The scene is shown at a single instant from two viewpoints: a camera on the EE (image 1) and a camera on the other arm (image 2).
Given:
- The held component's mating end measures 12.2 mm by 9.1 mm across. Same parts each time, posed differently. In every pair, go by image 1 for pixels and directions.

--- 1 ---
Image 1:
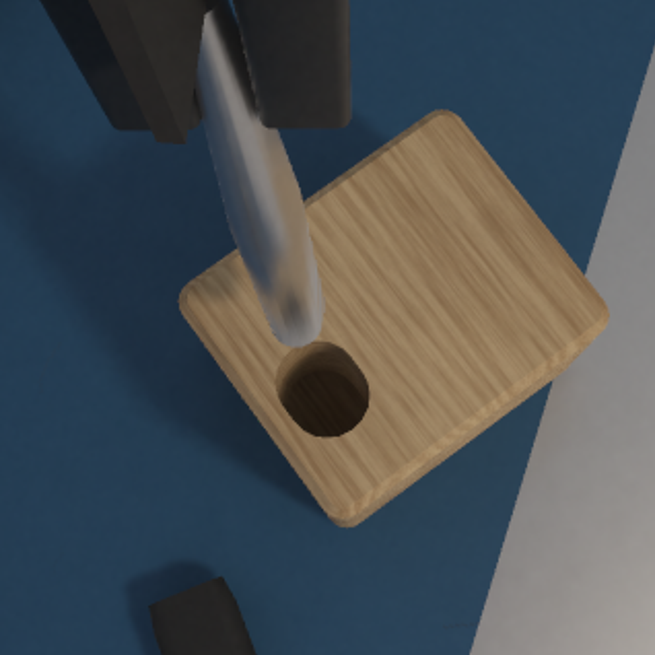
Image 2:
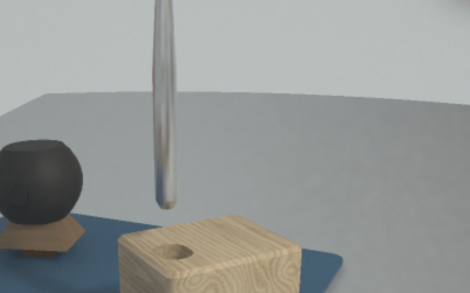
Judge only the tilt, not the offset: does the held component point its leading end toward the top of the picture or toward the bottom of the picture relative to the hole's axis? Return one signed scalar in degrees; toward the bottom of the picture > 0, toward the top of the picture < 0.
3

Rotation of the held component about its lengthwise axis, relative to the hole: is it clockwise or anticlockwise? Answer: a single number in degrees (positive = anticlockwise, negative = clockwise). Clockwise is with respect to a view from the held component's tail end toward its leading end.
-42

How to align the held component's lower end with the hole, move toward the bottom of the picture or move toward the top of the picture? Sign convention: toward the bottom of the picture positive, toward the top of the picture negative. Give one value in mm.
10

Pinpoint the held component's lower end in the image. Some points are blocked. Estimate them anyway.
(299, 318)

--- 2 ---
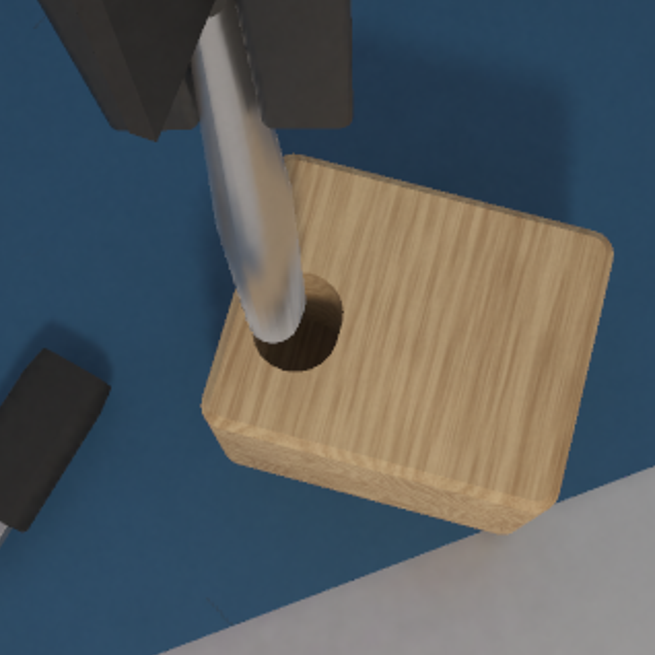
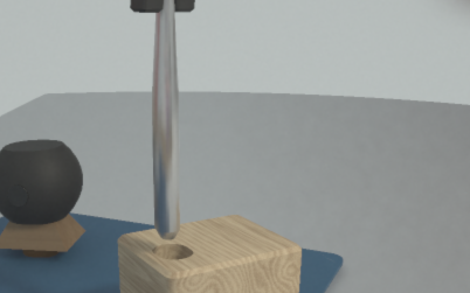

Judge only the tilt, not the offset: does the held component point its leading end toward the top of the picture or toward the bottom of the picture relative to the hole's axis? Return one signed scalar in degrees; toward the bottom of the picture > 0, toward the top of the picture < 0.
0

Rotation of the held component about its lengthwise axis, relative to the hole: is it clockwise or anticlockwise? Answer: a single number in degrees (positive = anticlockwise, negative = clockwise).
-4

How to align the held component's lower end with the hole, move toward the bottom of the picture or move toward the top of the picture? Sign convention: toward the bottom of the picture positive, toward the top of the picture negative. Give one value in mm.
-1

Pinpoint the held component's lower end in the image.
(277, 314)
